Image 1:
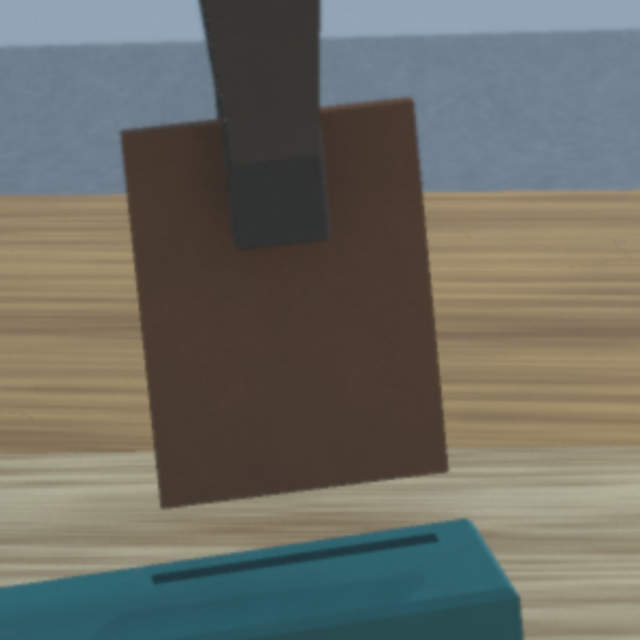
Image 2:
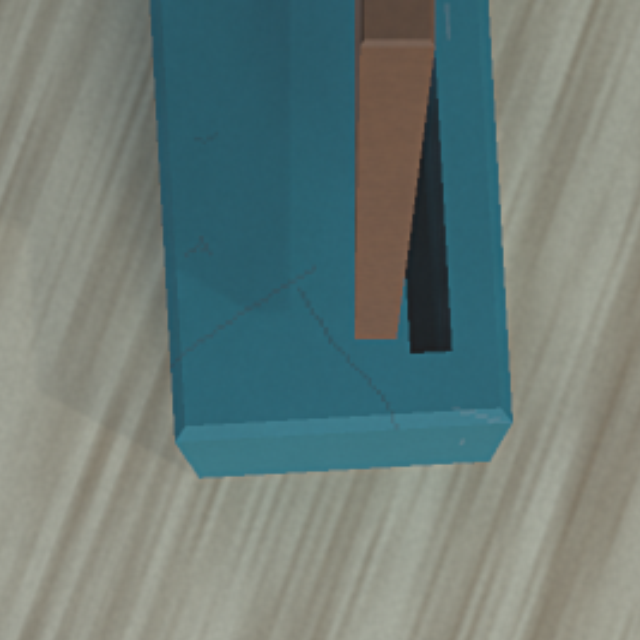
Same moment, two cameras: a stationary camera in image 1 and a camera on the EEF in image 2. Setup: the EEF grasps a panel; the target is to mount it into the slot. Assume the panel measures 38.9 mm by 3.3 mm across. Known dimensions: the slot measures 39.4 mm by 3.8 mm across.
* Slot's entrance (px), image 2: [418, 131]
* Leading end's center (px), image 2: [375, 99]
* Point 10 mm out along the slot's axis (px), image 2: [424, 82]
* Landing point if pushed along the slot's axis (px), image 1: [312, 566]
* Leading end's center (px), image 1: [304, 487]
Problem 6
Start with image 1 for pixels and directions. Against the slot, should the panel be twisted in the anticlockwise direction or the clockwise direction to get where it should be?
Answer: anticlockwise
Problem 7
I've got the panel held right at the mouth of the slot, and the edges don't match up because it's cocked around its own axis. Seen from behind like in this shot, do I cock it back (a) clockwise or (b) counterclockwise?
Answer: b
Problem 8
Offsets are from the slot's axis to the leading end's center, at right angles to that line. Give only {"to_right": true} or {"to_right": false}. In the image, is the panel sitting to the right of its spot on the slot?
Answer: {"to_right": true}
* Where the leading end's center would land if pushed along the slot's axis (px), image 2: [373, 152]
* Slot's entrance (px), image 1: [295, 558]
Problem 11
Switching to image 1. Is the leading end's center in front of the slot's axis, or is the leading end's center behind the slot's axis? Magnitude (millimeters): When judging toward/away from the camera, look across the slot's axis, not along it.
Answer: In front, 3.9 mm
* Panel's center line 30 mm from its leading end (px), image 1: [282, 270]
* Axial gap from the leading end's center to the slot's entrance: 11.1 mm
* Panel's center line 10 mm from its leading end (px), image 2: [378, 41]
